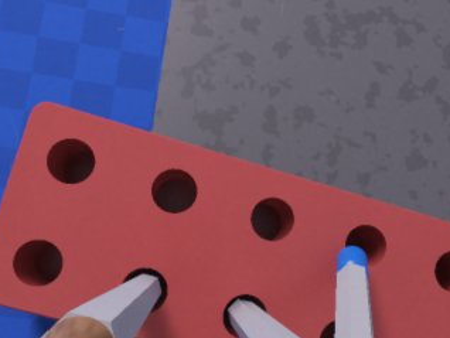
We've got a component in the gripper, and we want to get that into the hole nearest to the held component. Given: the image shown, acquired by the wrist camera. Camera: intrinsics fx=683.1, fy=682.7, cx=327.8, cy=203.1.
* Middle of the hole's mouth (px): (365, 246)
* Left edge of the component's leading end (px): (340, 258)
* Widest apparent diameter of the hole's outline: 43 px
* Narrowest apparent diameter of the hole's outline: 41 px
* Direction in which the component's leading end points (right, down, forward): [0.02, -0.23, 0.97]
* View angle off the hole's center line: 15°
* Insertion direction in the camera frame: [-0.20, 0.07, 0.98]
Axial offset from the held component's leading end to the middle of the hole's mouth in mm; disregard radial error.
Hard to tell when looking along the axis: roughly 0 to 18 mm. A side view would help.
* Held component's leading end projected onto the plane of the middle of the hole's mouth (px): (349, 259)
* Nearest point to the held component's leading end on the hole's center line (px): (368, 245)
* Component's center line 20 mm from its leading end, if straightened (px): (373, 260)
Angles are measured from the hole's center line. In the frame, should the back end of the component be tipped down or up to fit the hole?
up
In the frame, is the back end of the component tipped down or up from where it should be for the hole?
down
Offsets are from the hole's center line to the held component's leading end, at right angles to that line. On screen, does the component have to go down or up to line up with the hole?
Up
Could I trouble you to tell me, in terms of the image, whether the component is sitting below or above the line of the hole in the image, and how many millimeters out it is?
Below, 3.4 mm
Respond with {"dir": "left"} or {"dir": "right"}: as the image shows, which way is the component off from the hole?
{"dir": "left"}
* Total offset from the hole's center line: 5.3 mm
